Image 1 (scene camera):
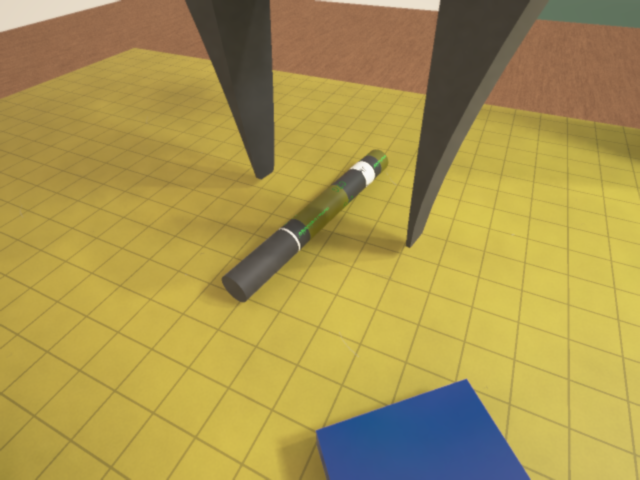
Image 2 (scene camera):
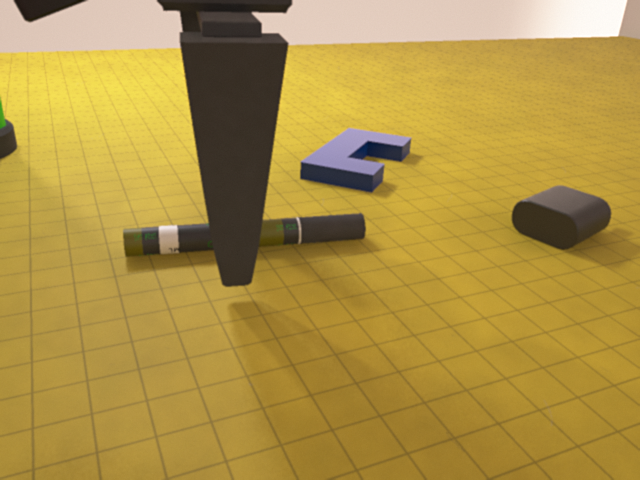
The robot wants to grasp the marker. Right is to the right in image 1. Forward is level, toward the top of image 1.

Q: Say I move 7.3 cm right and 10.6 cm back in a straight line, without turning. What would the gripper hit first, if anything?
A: The marker
